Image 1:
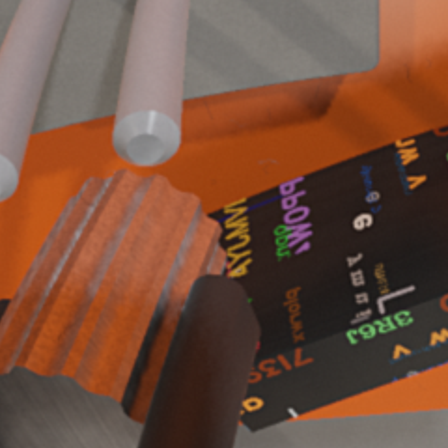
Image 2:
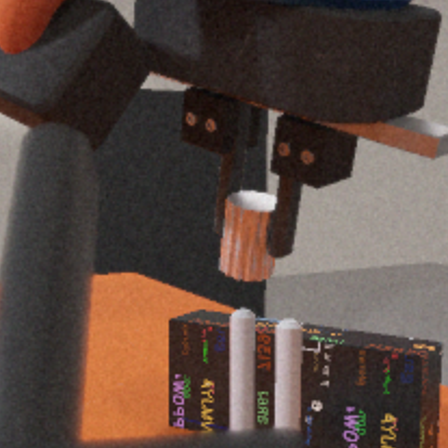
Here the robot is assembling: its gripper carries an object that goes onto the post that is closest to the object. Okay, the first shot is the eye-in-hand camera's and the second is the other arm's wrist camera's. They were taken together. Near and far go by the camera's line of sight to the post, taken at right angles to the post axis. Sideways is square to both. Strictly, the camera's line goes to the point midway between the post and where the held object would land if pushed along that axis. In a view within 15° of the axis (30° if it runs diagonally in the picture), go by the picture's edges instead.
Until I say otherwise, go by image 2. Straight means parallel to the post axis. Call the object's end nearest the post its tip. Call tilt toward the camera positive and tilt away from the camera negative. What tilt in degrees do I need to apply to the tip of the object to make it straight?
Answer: +16.2°

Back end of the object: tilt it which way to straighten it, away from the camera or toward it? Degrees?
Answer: Away from the camera, 16.2°

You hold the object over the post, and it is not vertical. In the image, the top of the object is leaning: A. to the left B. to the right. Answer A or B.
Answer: B

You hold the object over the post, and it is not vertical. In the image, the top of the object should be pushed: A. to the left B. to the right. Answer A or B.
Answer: A

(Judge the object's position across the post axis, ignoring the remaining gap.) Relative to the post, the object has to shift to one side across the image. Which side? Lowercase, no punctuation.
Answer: left

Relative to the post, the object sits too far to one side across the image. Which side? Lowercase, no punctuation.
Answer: right

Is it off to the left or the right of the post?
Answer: right

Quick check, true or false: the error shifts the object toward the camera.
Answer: False

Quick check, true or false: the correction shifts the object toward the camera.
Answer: True
